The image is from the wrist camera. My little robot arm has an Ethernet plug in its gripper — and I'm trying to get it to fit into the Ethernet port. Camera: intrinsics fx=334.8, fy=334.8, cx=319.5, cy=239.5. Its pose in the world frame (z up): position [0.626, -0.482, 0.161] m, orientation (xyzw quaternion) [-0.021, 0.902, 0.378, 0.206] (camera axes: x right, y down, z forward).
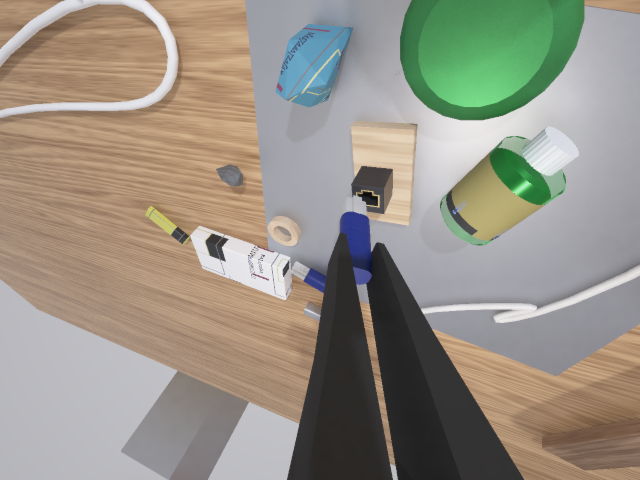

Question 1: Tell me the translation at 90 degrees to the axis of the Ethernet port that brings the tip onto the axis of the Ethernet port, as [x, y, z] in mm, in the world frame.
[-6.5, -0.3, 0.0]
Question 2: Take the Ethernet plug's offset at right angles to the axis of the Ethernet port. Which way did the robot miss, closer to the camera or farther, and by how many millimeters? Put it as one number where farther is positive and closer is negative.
+2.8 mm
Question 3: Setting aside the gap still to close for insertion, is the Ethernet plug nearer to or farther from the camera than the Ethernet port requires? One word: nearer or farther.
farther
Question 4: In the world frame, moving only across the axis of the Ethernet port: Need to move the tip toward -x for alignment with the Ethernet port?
yes
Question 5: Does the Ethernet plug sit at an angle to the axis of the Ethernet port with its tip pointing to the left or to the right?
left
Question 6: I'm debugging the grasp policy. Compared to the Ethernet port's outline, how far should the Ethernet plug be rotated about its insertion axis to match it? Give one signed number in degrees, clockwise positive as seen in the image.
-24°
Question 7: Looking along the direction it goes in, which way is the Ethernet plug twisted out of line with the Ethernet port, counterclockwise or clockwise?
It's twisted 24° clockwise out of line.
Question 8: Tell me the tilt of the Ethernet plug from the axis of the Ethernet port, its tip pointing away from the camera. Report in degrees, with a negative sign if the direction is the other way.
8
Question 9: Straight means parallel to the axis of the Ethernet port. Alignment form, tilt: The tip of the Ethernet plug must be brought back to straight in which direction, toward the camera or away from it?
The tip must be brought back 8° toward the camera.
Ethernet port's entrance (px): (367, 199)
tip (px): (354, 203)
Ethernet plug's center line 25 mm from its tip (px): (354, 233)
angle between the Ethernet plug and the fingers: 14°
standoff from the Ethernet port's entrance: 4.6 mm
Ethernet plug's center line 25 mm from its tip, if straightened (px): (339, 231)
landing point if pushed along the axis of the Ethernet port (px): (356, 198)
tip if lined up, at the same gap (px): (365, 204)
